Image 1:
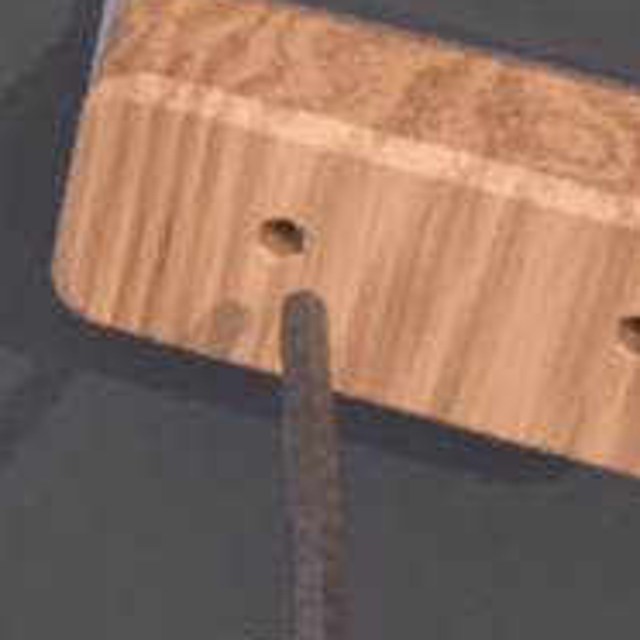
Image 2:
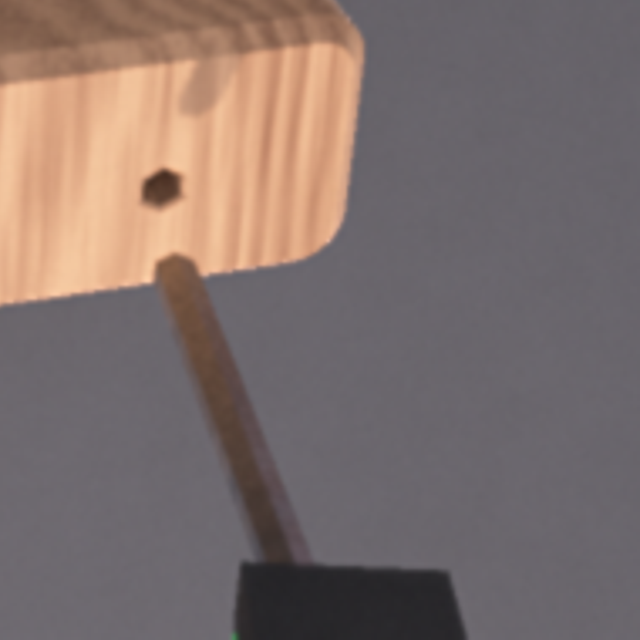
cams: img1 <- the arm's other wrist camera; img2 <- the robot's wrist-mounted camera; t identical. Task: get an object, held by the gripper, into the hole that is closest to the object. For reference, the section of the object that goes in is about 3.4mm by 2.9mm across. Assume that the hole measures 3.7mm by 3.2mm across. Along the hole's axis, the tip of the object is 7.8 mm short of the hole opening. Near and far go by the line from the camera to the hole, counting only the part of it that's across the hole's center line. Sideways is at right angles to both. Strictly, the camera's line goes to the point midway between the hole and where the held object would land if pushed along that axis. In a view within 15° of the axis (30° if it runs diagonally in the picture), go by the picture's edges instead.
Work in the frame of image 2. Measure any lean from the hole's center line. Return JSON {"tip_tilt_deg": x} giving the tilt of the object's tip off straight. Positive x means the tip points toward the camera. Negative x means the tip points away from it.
{"tip_tilt_deg": -6.2}
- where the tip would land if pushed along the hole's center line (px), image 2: [134, 201]
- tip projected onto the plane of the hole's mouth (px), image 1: [313, 240]
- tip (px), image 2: [173, 269]
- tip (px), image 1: [303, 305]
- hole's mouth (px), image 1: [280, 240]
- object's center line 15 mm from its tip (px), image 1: [310, 462]
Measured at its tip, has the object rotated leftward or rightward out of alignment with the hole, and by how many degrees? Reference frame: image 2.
Rightward, 5.8°
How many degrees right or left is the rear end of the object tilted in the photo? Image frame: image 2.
5.8° left.
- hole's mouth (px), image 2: [163, 189]
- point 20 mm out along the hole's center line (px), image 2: [272, 374]
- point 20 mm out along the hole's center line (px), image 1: [247, 416]
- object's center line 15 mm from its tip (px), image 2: [227, 411]
